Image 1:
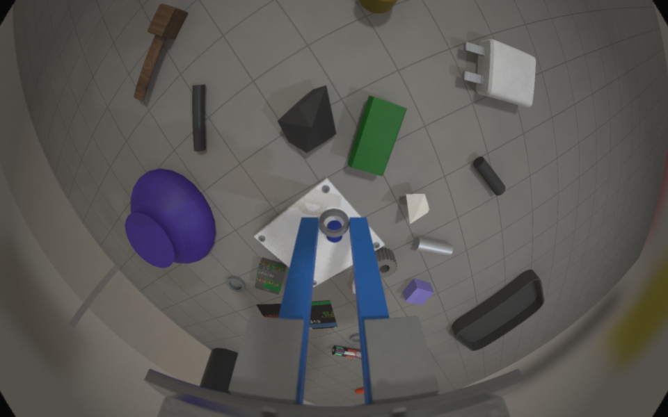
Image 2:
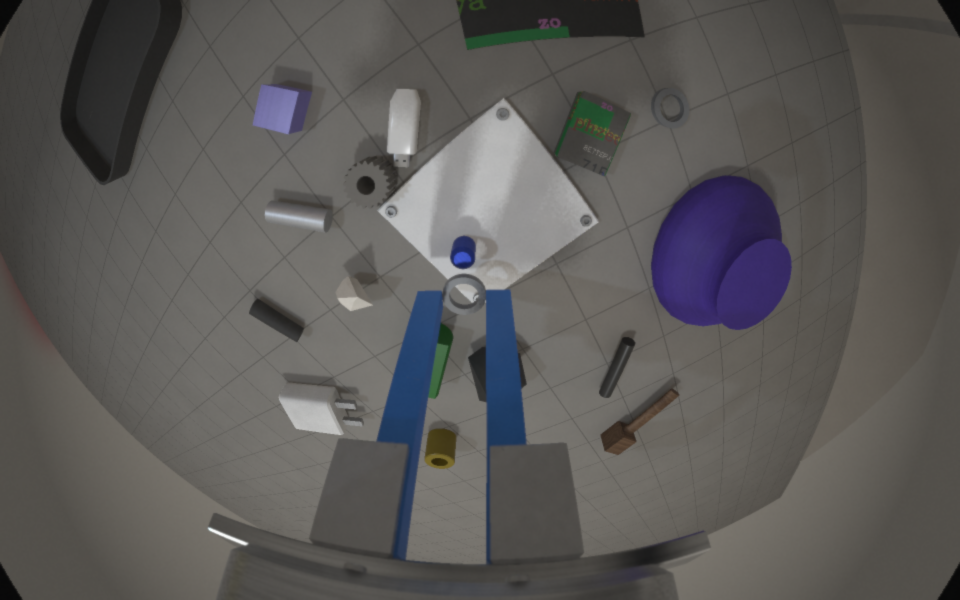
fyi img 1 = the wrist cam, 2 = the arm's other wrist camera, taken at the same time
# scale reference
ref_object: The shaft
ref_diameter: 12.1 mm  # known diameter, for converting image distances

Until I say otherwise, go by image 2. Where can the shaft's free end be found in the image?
(462, 259)
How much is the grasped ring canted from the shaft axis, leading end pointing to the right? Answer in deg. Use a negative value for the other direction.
0.0
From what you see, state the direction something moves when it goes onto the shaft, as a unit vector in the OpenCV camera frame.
[0.01, -0.54, 0.84]
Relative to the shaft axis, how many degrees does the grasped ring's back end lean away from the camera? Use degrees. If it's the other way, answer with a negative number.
0.0
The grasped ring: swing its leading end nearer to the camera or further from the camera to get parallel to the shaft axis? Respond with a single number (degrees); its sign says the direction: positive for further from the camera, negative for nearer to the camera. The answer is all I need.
0.0
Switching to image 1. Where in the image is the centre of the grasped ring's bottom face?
(334, 221)
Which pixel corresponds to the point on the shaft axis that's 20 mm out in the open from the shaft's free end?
(334, 254)
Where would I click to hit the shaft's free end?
(334, 237)
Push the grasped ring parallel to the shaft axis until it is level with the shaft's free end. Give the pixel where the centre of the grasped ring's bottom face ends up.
(334, 219)
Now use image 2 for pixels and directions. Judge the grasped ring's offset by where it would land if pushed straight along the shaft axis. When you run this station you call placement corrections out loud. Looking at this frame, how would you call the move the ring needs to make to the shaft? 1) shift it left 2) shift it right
1
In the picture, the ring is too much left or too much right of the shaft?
Too much right
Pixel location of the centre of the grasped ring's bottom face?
(464, 292)
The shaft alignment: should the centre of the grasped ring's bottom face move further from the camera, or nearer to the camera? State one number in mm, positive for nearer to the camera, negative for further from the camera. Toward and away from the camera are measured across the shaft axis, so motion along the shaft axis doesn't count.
15.8
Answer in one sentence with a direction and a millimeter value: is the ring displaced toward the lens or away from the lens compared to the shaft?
It is displaced 15.8 mm away from the lens.
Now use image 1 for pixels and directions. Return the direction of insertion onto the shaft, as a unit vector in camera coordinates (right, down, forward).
[0.00, -0.47, 0.88]
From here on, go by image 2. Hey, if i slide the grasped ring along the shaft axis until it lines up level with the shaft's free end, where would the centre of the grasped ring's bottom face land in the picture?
(464, 289)
